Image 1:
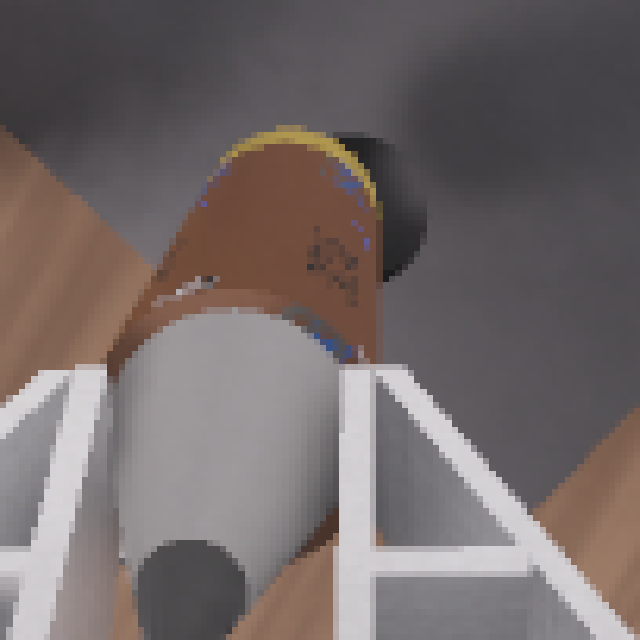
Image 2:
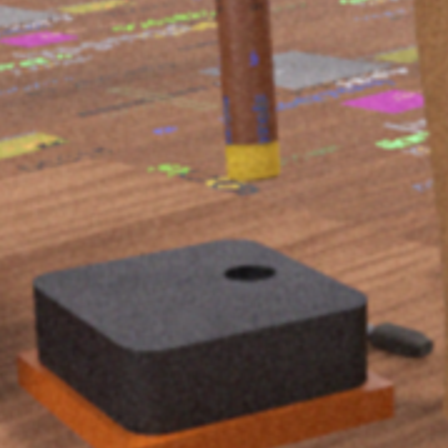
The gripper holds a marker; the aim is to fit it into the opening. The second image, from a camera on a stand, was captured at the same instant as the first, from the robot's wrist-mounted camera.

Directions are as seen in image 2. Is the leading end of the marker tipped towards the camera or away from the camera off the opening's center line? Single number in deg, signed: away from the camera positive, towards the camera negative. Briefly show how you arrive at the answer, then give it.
If it were straight, the marker would be seen about 75° from end-on
It's seen about 83° from end-on
Its back end leans 83 - 75 = 8° away from the camera, so its leading end points towards the camera
So: -8
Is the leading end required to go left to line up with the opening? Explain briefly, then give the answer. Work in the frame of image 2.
Leading end at [254, 178], opening at [249, 273]
Gap along the axis ≈ 29.9 mm
Pushed straight in, it lands at [255, 274]
Its miss has a component of 6.1 px right
Scale that way ≈ 3.31 px/mm
Offset = 6.1 / 3.31 = 1.8 mm
So: yes
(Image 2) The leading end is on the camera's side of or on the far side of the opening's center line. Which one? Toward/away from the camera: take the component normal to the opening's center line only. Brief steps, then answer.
Leading end at [254, 178], opening at [249, 273]
Gap along the axis ≈ 29.9 mm
Pushed straight in, it lands at [255, 274]
Its miss has a component of 1.9 px towards the camera
Scale that way ≈ 1.04 px/mm
Offset = 1.9 / 1.04 = 1.8 mm
So: camera's side
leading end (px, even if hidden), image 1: [291, 216]
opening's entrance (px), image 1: [350, 212]
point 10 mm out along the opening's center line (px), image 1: [340, 217]
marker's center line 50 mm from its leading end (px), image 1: [258, 339]
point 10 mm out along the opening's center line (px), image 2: [249, 241]
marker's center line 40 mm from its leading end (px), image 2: [244, 39]
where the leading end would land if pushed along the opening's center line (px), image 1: [328, 201]
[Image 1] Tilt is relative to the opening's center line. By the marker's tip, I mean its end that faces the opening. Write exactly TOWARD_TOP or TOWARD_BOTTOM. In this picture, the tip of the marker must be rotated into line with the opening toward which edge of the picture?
TOWARD_BOTTOM
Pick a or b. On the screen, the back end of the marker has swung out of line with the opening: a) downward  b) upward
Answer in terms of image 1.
a
